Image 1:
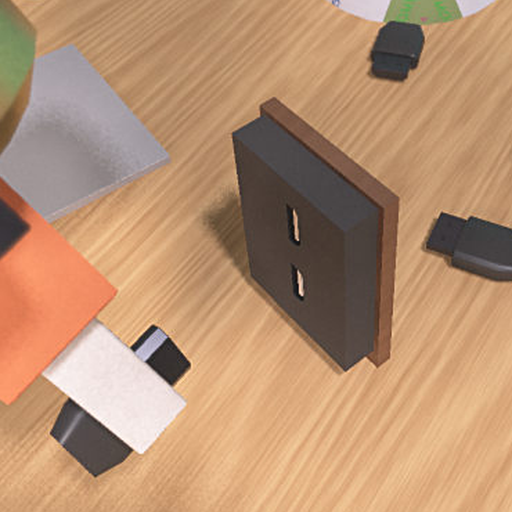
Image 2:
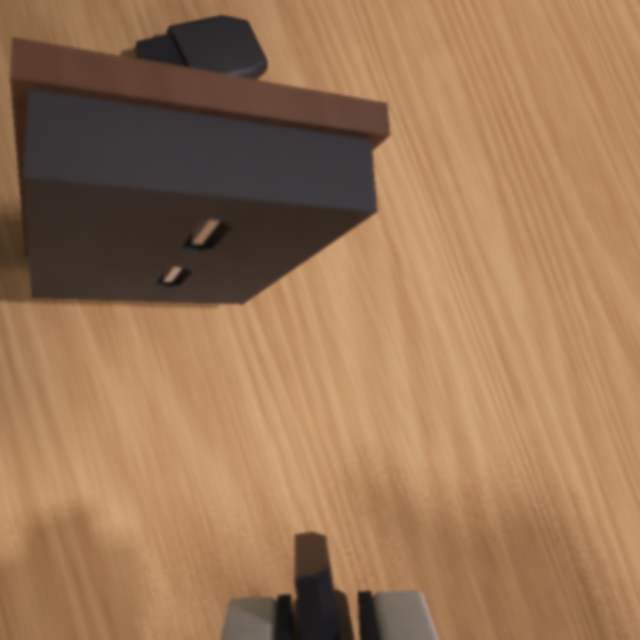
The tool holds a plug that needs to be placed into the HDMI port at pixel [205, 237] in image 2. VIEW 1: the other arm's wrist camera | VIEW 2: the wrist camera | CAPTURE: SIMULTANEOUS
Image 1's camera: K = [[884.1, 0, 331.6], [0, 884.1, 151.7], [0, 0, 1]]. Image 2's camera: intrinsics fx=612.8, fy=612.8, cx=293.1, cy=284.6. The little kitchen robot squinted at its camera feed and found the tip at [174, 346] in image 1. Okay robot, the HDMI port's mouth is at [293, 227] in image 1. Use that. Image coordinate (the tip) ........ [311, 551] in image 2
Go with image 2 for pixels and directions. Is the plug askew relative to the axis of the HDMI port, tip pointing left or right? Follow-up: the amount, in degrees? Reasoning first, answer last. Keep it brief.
Tip at [311, 551]
10 mm back along its center line: [322, 629]
If it were straight, that would be at [315, 637]
The difference has a component of 8.7 px right
At about 7.88 px/mm, that's 8.7 / 7.88 = 1.1 mm
Its rear end leans asin(1.1 / 10) = 6° that way, so its tip points left
=> 6 deg left
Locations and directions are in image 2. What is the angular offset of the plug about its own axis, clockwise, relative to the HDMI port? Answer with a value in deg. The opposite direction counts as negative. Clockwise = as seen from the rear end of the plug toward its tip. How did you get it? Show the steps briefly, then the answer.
Across its tip, its midline runs from [293, 553] to [328, 548]
Matched to the HDMI port, that would run from [295, 556] to [326, 546]
So it's rolled about 23° counterclockwise
=> -23
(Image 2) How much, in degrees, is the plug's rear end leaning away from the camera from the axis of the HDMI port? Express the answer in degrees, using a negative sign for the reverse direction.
11
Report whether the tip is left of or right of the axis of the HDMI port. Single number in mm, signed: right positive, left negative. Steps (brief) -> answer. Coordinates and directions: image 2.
Tip at [311, 551], HDMI port at [205, 237]
Gap along the axis ≈ 42.9 mm
Pushed straight in, it lands at [294, 233]
Its miss has a component of 89.0 px right
Scale that way ≈ 6.93 px/mm
Offset = 89.0 / 6.93 = 12.8 mm
=> 12.8
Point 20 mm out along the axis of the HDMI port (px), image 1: [229, 269]
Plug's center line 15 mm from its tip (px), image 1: [125, 400]
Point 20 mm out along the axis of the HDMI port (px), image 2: [208, 376]
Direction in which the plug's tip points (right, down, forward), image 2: [-0.15, -0.99, 0.03]
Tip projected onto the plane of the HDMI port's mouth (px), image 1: [324, 244]
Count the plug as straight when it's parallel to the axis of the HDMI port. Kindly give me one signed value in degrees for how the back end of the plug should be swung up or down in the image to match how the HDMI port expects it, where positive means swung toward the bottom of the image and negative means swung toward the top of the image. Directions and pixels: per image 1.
-13°
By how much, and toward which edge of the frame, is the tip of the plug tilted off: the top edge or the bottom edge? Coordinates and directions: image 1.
13° toward the top edge
